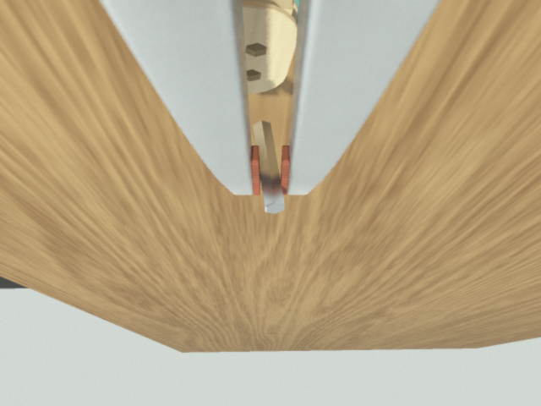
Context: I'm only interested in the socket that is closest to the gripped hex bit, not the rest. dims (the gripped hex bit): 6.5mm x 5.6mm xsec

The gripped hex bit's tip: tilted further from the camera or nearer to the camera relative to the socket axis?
further
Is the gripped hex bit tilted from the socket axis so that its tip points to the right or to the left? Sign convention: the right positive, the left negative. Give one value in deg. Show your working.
Tip at (261,126)
30 mm back along its center line: (274,205)
If it were straight, that would be at (262,216)
The difference has a component of 11.5 px to the right
At about 3.42 px/mm, that's 11.5 / 3.42 = 3.4 mm
Its back end leans asin(3.4 / 30) = 7° that way, so its tip points to the left
=> -7
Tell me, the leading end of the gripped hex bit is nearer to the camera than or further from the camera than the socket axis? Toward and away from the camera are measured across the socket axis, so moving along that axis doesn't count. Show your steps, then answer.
Tip at (261,126), socket at (251,75)
Gap along the axis ≈ 16.9 mm
Pushed straight in, it lands at (261,79)
Its miss has a component of 4.3 px further from the camera
Scale that way ≈ 1.69 px/mm
Offset = 4.3 / 1.69 = 2.5 mm
=> further
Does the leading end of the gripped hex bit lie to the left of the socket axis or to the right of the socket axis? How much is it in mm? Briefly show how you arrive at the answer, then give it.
Tip at (261,126), socket at (251,75)
Gap along the axis ≈ 16.9 mm
Pushed straight in, it lands at (261,79)
Its miss has a component of 10.0 px to the right
Scale that way ≈ 3.08 px/mm
Offset = 10.0 / 3.08 = 3.2 mm
=> right, 3.2 mm
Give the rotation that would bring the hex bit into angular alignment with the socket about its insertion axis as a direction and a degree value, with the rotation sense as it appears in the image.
clockwise 8 deg
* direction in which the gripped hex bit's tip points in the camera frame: [-0.13, -0.84, 0.53]
